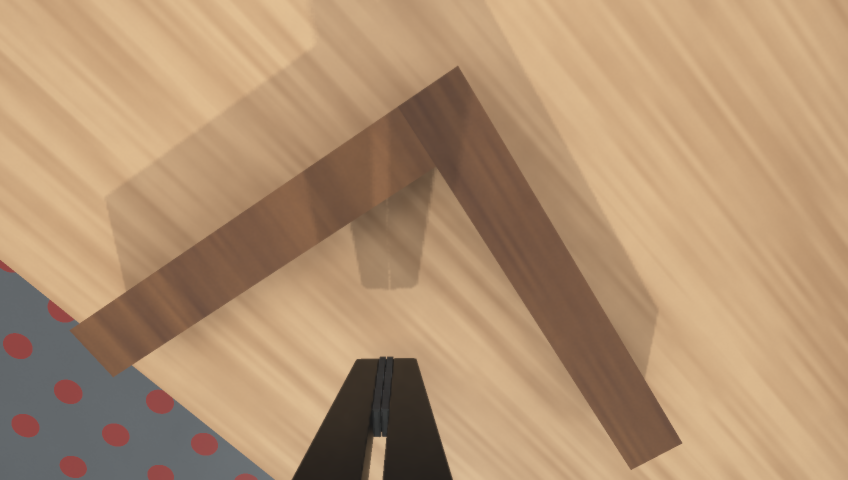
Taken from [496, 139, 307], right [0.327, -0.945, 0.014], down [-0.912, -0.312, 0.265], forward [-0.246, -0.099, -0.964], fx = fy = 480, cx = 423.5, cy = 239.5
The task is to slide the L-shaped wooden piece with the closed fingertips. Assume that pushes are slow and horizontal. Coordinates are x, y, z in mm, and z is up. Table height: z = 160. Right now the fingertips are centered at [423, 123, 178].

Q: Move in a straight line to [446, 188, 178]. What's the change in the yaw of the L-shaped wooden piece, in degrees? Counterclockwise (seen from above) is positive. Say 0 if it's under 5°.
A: -18

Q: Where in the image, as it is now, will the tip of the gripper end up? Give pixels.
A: [187, 225]

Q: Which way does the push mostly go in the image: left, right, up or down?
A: left

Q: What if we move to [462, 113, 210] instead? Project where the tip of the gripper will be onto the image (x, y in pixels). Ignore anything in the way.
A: [475, 303]
